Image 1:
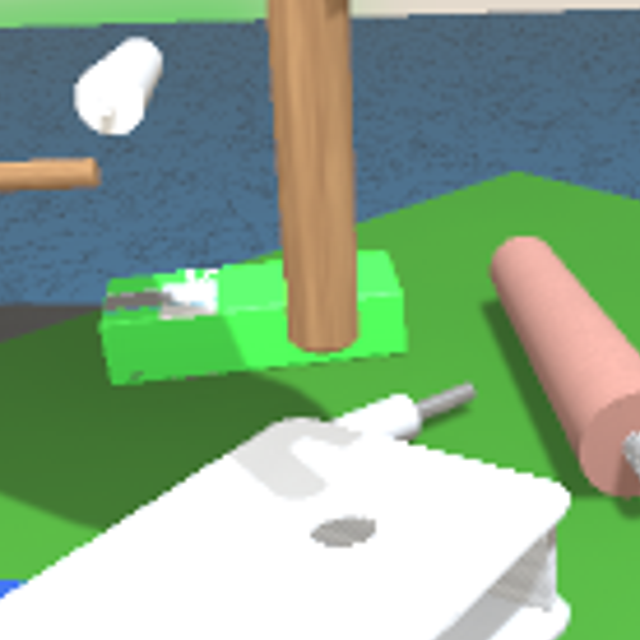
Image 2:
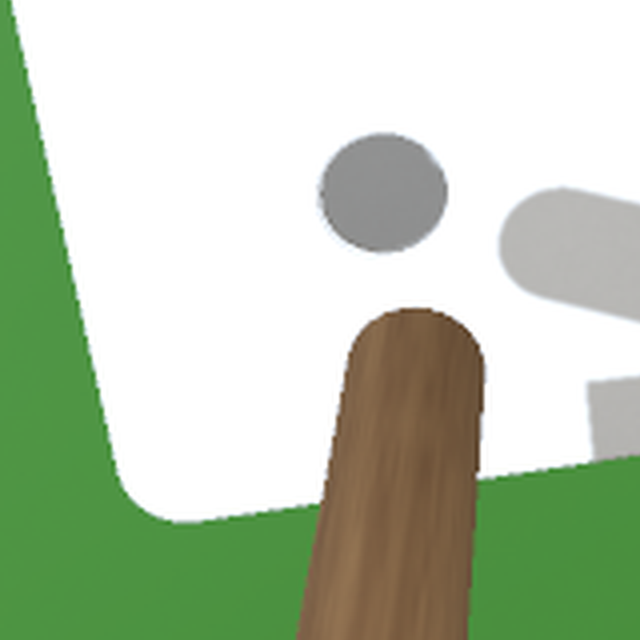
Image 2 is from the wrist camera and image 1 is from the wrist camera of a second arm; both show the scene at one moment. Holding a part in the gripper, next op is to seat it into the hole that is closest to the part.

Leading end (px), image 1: (323, 341)
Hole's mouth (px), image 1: (343, 527)
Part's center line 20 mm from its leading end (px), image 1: (317, 203)
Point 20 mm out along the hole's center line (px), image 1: (330, 408)
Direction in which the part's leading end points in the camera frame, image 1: [-0.01, 0.83, 0.56]
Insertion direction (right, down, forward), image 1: [0.05, 0.85, 0.52]
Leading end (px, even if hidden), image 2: (416, 365)
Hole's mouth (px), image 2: (384, 196)
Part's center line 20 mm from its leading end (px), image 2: (400, 494)
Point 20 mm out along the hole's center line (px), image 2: (388, 291)
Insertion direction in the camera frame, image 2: [-0.03, -0.40, 0.92]
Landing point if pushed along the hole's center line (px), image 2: (407, 217)
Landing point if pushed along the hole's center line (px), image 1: (343, 518)

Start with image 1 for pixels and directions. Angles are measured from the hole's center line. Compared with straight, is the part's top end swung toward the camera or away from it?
The top end is swung toward the camera.

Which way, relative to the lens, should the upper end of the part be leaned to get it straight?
Away from the lens

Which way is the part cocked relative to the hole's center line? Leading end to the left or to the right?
Left

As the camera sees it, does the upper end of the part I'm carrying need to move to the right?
No

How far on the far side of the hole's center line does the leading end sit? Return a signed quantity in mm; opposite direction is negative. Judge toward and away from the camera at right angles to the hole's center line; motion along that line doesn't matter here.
+2.6

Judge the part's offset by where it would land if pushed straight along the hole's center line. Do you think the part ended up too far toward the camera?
No

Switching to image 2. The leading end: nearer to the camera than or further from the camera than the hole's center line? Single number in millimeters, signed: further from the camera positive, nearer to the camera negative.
+1.9
